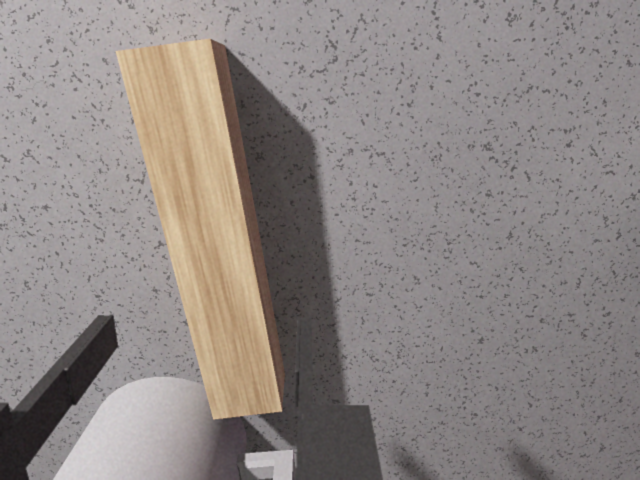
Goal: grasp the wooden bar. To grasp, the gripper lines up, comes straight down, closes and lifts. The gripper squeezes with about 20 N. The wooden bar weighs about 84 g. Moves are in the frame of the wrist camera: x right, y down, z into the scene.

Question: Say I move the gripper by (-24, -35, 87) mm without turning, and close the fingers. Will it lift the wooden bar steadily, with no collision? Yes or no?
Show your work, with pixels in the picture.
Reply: Open fingertips: (150, 222) and (257, 224)
Their height above the table: -19 mm
Way in: a finger hits the wooden bar at (246, 247).
Answer: No

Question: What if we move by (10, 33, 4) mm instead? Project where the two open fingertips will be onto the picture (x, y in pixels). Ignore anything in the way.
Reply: (156, 436) and (331, 437)
